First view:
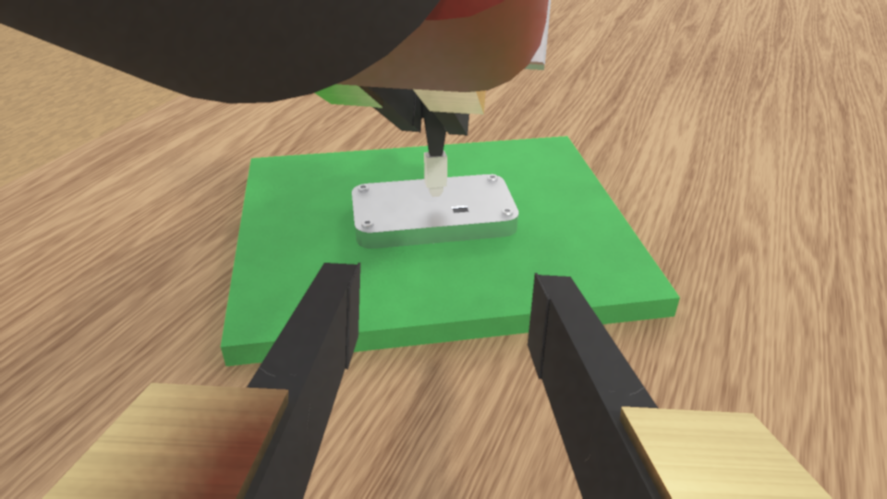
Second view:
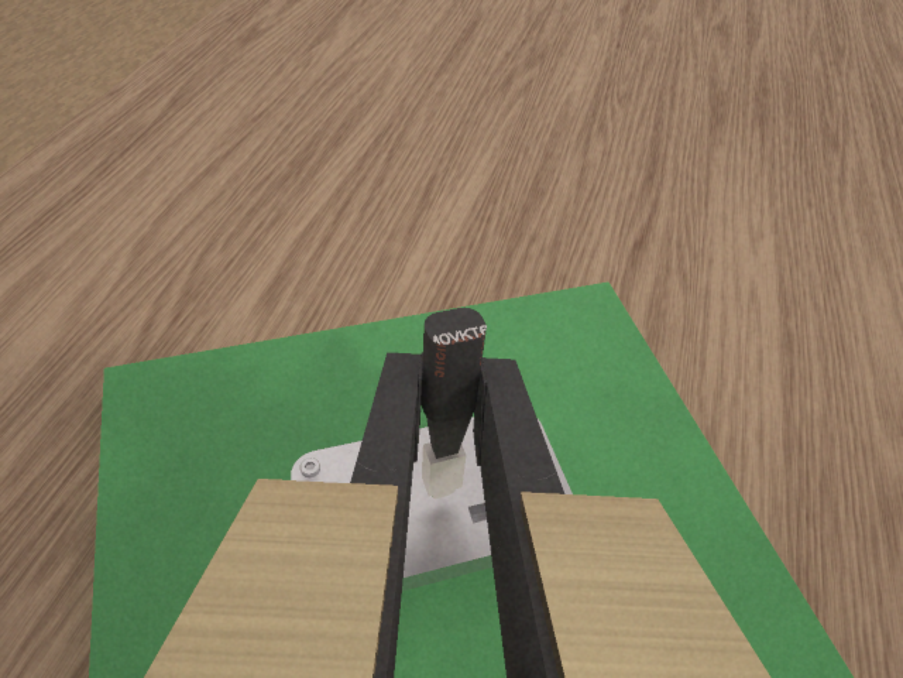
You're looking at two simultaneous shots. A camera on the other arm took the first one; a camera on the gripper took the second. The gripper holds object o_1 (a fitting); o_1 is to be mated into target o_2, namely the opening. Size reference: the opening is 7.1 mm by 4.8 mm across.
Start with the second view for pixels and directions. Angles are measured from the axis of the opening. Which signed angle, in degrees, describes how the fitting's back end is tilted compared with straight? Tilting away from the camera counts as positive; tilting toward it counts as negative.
+3°
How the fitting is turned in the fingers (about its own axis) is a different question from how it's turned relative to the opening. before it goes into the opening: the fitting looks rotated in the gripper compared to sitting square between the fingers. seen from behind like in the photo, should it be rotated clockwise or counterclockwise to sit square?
clockwise
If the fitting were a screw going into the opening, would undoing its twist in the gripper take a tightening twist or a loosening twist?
It would take a tightening twist of 20 degrees.
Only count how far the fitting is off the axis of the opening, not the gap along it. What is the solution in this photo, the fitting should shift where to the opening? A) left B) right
B
